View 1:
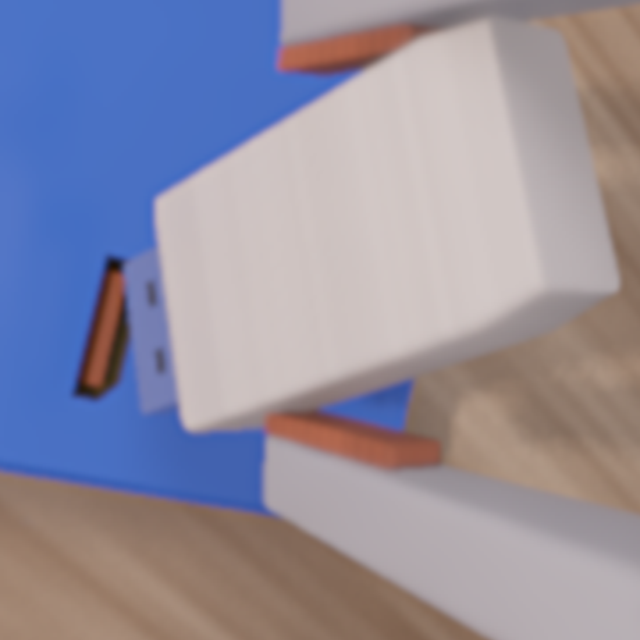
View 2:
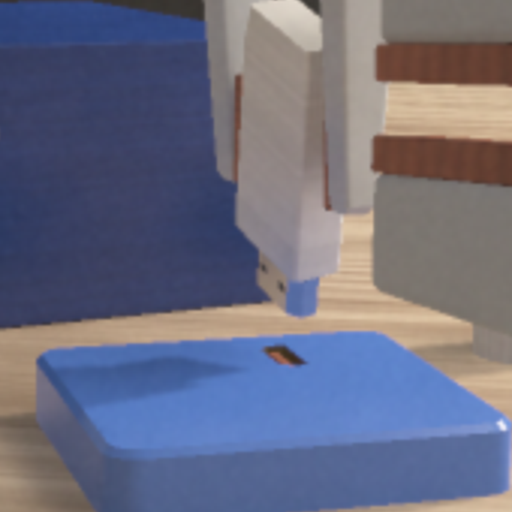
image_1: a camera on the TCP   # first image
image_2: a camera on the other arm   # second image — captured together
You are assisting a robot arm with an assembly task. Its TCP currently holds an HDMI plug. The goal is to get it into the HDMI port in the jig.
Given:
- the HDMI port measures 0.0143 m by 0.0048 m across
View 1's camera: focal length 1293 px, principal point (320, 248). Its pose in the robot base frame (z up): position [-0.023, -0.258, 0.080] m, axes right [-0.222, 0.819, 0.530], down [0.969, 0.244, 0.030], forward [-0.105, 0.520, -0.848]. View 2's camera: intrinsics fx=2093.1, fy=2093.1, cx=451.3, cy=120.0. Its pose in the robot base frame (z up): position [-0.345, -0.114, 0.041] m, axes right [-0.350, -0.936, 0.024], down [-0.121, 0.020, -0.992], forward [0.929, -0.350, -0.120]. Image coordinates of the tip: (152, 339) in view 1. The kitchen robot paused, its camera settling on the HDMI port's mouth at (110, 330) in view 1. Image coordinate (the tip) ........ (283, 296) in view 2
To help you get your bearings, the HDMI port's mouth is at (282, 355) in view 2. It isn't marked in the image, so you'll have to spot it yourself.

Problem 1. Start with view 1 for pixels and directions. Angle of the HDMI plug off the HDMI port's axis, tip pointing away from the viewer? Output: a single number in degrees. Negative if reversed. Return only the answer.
-4
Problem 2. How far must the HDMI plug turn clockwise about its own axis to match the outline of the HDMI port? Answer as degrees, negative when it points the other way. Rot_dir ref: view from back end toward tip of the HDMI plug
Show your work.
Across its tip, its midline runs from (142, 266) to (161, 414)
Matched to the HDMI port, that would run from (157, 268) to (147, 413)
So it's rolled about 13° anticlockwise
Answer: 13
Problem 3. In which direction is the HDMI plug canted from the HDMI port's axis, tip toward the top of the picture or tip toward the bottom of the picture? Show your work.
Tip at (152, 339)
30 mm back along its center line: (363, 241)
If it were straight, that would be at (326, 376)
The difference has a component of 141.7 px toward the top of the picture
At about 13.58 px/mm, that's 141.7 / 13.58 = 10.4 mm
Its back end leans asin(10.4 / 30) = 20° that way, so its tip points toward the bottom of the picture
Answer: down
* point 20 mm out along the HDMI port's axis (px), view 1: (203, 349)
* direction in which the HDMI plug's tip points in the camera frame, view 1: [-0.62, 0.30, 0.72]
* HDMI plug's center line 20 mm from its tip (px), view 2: (290, 189)
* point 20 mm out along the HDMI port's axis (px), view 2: (284, 234)
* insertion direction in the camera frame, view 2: [-0.02, 0.99, 0.12]
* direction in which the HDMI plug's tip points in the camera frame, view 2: [-0.09, 0.88, 0.46]
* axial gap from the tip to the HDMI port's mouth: 9.7 mm
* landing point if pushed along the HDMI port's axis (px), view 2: (282, 355)
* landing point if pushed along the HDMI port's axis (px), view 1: (110, 330)
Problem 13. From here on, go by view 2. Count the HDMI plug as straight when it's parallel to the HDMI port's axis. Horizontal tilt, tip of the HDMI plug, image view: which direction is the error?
Left
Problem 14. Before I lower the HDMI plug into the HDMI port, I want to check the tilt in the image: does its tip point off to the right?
No
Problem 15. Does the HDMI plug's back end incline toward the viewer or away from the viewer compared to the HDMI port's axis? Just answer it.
toward
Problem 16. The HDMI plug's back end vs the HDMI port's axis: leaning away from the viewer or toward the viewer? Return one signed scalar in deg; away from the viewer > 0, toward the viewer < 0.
-21
